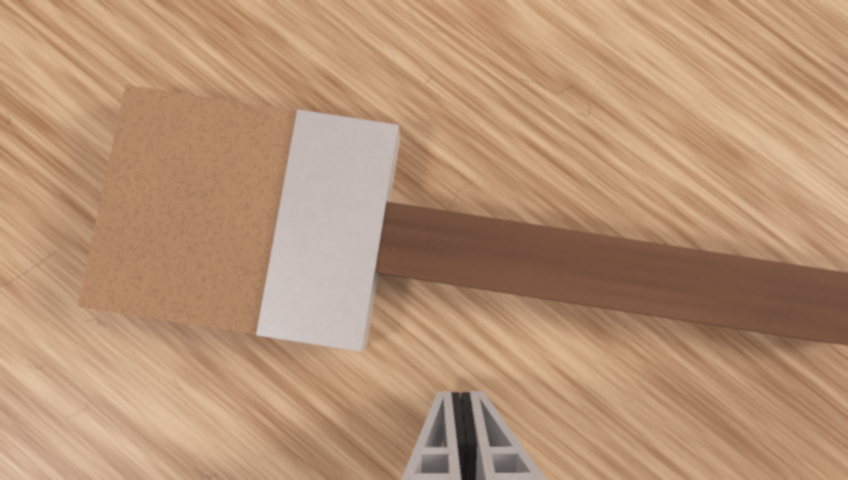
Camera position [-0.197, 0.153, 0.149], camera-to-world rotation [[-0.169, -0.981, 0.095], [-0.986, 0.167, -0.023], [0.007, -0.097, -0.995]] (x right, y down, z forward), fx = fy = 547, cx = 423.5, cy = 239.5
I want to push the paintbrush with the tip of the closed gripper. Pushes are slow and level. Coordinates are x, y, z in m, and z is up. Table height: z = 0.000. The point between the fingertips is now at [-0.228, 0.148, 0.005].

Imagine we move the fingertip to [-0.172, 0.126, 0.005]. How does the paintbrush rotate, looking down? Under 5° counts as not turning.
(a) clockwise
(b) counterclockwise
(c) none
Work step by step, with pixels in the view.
The push goes from [459, 411] to [503, 185].
In the view, it goes mostly up.
The center of mass is at [391, 240].
The push's line passes right of the center of mass.
Pushing up, right of the center of mass, turns it counterclockwise.
Answer: b

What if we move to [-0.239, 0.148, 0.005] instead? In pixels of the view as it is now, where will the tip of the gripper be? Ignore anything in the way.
[467, 454]
